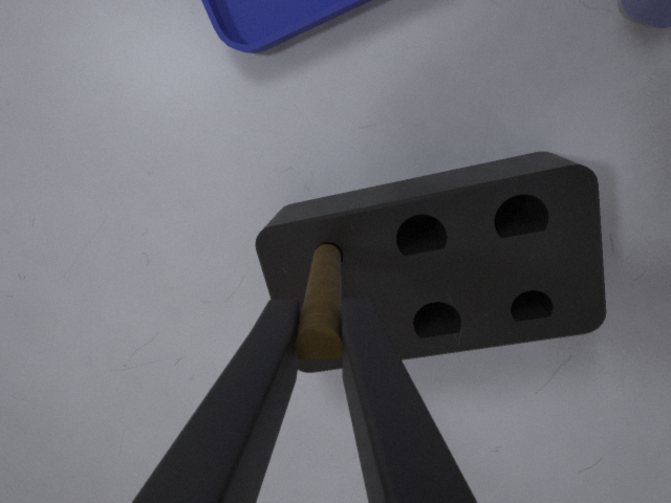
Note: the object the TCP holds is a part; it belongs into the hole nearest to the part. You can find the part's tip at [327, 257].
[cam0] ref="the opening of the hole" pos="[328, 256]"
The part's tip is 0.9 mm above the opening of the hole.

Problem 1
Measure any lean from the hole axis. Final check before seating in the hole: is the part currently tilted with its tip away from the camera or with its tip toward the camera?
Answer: It is tilted with its tip 7° away from the camera.
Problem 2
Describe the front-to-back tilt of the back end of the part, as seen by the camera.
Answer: Leaning toward the camera
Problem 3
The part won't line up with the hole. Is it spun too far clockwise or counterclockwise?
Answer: It's spun 12° too far clockwise.
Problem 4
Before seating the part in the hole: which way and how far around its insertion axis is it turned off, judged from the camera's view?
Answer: clockwise 12°
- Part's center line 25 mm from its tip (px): [325, 275]
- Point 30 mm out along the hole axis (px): [318, 284]
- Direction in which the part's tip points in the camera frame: [0.01, -0.25, 0.97]
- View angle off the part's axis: 15°
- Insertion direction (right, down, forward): [0.11, -0.33, 0.94]
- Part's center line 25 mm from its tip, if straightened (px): [318, 280]
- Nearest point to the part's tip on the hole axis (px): [328, 256]
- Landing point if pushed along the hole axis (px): [327, 256]
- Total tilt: 8°
